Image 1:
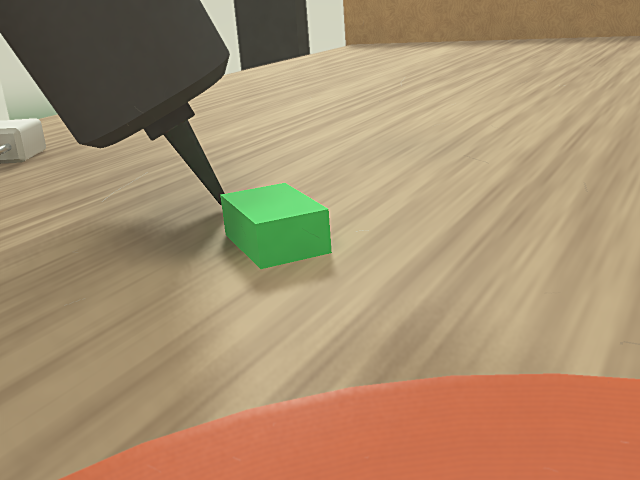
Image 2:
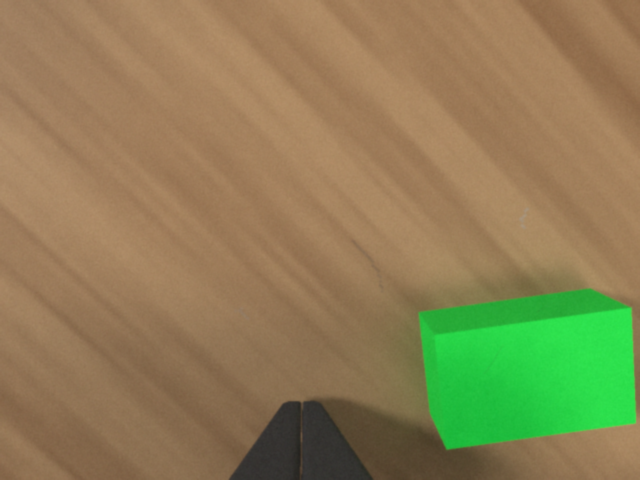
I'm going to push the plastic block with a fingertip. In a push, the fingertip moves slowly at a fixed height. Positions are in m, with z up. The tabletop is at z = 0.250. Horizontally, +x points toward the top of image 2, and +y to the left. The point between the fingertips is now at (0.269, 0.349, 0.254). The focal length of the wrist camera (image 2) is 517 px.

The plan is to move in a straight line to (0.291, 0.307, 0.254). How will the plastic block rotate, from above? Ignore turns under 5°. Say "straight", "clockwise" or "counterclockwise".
clockwise
